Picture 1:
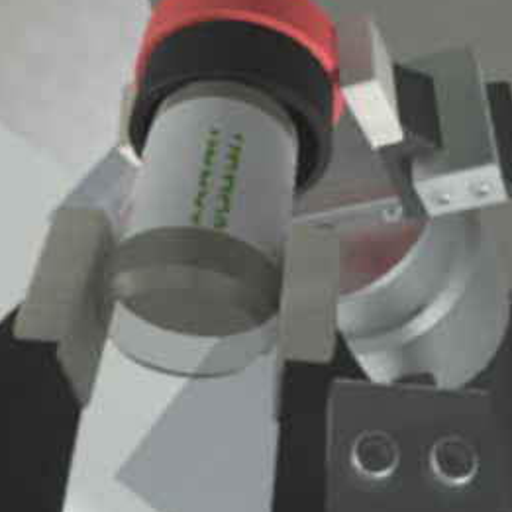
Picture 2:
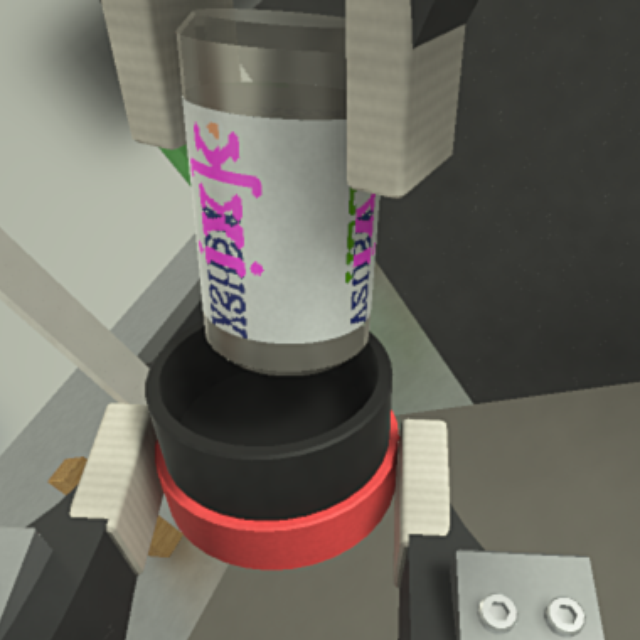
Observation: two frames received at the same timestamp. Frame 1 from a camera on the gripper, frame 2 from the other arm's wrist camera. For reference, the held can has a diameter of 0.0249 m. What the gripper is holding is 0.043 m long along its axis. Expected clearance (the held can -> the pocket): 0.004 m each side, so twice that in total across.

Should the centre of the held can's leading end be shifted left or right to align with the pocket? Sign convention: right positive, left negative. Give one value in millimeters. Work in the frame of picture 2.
-3.2

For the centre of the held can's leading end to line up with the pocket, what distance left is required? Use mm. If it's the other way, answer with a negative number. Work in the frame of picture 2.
3.2

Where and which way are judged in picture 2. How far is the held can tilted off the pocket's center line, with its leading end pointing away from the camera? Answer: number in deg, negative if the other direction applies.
-6

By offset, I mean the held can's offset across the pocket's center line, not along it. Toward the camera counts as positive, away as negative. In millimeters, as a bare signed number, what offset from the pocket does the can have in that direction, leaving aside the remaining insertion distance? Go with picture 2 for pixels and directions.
-4.8

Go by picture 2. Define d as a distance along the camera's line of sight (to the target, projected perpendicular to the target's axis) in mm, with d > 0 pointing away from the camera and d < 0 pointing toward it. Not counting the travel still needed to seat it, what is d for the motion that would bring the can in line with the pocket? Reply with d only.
-4.8

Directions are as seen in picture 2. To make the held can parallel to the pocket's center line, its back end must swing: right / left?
left

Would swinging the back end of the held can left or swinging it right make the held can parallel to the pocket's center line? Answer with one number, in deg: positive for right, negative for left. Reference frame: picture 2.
-4
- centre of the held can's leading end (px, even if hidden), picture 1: (227, 133)
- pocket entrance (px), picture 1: (230, 148)
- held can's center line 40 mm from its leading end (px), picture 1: (188, 320)
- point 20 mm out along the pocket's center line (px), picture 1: (215, 239)
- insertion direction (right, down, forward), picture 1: [0.05, -0.80, 0.59]
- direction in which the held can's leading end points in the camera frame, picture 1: [0.04, -0.72, 0.70]
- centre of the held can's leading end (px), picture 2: (288, 340)
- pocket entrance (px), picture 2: (270, 369)
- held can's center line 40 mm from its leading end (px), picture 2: (285, 43)
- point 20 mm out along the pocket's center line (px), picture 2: (255, 248)
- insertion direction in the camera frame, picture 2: [-0.02, 0.73, 0.69]
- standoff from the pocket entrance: 1.6 mm
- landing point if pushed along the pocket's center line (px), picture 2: (289, 348)
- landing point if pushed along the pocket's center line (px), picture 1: (228, 126)
